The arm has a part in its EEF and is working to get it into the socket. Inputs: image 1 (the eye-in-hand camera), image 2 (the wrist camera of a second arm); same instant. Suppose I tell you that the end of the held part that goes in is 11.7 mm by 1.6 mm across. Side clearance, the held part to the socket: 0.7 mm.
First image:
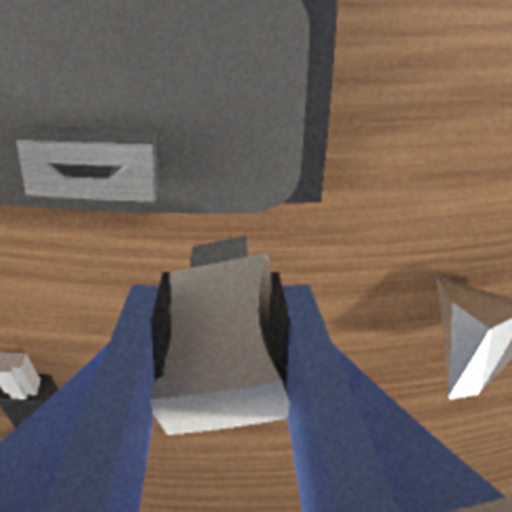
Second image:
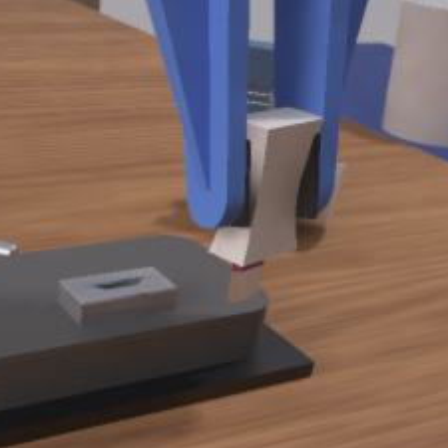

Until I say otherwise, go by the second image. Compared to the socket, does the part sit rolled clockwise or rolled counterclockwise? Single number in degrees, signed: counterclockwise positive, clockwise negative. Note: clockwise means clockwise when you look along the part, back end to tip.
14.8
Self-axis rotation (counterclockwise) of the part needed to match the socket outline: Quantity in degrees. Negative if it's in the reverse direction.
-14.8
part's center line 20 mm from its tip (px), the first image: (220, 311)
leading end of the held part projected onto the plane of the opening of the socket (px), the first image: (219, 243)
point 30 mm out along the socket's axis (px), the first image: (47, 276)
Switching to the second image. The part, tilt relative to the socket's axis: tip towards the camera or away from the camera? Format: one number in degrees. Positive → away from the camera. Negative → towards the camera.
-1.0
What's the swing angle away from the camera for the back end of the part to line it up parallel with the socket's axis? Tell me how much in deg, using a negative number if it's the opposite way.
-1.0
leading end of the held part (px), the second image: (244, 297)
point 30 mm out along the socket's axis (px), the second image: (130, 161)
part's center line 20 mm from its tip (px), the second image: (259, 218)
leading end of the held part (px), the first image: (219, 243)
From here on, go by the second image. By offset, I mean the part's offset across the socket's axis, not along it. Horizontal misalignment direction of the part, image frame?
right
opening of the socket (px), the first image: (85, 172)
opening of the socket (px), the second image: (119, 283)
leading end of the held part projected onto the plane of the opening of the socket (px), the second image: (243, 298)
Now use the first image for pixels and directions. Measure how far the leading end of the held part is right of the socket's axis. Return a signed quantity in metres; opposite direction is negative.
0.0289
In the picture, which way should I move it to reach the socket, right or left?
left
